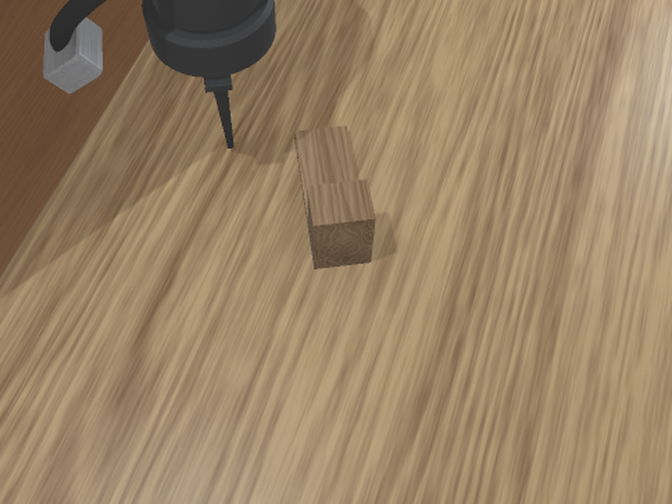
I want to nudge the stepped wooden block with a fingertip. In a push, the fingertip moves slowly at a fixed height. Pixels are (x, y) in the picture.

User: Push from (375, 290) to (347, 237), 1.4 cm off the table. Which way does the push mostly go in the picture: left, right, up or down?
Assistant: up

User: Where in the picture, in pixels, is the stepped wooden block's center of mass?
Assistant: (336, 208)

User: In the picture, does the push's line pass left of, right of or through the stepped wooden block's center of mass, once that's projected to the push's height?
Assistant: Through it

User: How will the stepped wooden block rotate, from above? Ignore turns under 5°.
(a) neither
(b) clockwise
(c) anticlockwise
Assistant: a
